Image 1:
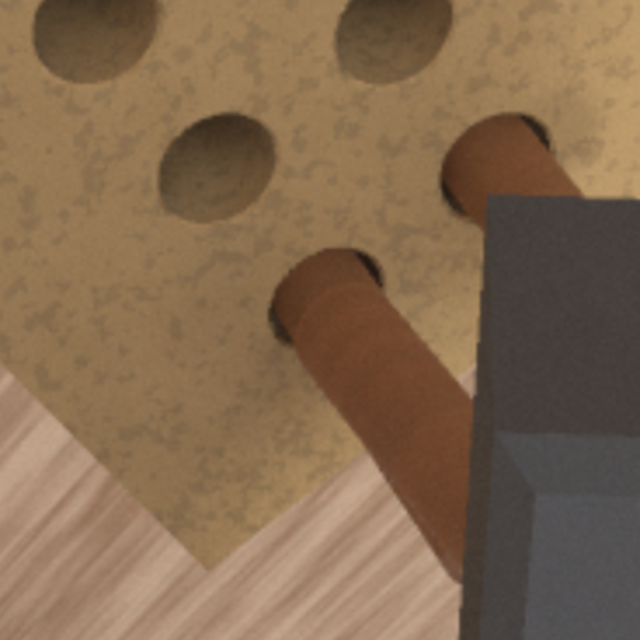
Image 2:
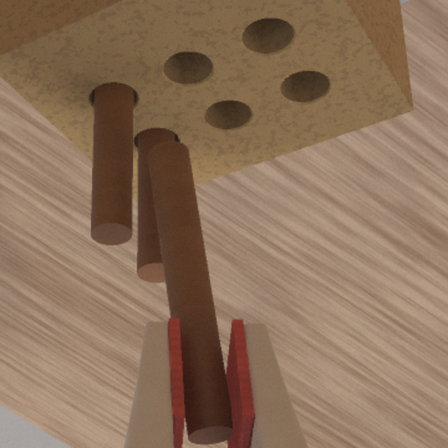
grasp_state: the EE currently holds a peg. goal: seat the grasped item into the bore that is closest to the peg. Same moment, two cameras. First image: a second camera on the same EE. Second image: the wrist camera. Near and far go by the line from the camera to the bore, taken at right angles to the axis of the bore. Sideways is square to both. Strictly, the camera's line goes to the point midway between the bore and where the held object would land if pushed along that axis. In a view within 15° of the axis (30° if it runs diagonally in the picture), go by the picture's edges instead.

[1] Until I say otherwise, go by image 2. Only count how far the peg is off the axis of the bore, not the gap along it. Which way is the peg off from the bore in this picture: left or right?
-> left
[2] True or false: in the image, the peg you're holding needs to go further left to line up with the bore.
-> False
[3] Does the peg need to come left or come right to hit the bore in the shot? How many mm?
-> Right, 2.6 mm
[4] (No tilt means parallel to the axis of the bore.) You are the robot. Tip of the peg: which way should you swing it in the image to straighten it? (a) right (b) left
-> a
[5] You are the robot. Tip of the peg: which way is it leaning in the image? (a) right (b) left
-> b
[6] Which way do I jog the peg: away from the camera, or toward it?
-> toward
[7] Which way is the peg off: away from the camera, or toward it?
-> away
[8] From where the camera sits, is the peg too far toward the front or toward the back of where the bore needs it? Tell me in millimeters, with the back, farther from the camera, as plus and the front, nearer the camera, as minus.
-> +2.0 mm
